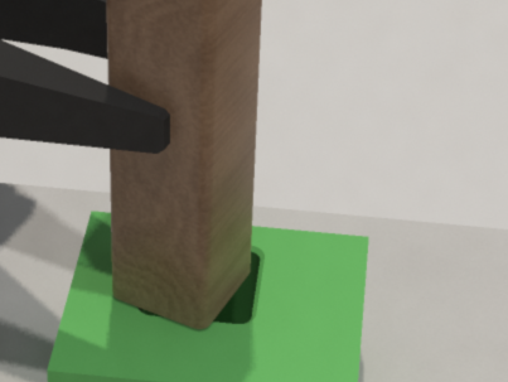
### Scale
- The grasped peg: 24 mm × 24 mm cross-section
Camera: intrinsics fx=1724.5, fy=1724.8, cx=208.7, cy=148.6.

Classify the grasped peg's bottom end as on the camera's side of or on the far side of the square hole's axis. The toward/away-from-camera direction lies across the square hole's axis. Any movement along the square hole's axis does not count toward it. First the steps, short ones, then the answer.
Tip at (181, 283), square hole at (201, 279)
Gap along the axis ≈ 0.2 mm
Pushed straight in, it lands at (181, 283)
Its miss has a component of 4.7 px towards the camera
Scale that way ≈ 3.0 px/mm
Offset = 4.7 / 3.0 = 1.6 mm
=> camera's side
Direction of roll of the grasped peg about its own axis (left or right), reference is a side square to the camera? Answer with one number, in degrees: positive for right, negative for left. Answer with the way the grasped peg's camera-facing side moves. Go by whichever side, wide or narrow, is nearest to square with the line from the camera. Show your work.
Across its tip, its midline runs from (137, 267) to (227, 300)
Square to the camera, that would run from (131, 282) to (232, 283)
So it's rolled about 28° left
=> -28
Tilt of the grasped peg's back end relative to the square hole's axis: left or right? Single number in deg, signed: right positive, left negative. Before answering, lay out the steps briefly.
Tip at (181, 283)
50 mm back along its center line: (184, 102)
If it were straight, that would be at (184, 102)
The difference has a component of 0.0 px left
At about 4.87 px/mm, that's 0.0 / 4.87 = 0.0 mm
Its back end leans asin(0.0 / 50) = 0° that way
=> 0
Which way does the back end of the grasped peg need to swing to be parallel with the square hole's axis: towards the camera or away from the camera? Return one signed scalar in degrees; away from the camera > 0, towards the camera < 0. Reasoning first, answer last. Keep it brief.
Tip at (181, 283)
50 mm back along its center line: (184, 102)
If it were straight, that would be at (184, 102)
The difference has a component of 0.0 px away from the camera
At about 2.87 px/mm, that's 0.0 / 2.87 = 0.0 mm
Its back end leans asin(0.0 / 50) = 0° that way
=> 0
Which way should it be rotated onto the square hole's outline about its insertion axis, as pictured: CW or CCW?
CCW
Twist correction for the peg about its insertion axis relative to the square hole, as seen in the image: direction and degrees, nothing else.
counterclockwise 21°
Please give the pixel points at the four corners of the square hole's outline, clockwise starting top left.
(155, 239), (261, 249), (250, 322), (139, 311)
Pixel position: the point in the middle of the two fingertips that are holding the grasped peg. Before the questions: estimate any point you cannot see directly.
(198, 98)
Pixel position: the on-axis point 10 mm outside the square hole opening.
(202, 245)
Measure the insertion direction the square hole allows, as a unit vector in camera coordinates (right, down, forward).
[-0.02, 0.79, 0.61]
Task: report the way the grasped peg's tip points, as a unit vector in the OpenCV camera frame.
[-0.02, 0.79, 0.61]
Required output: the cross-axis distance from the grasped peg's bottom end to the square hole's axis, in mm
4.7 mm
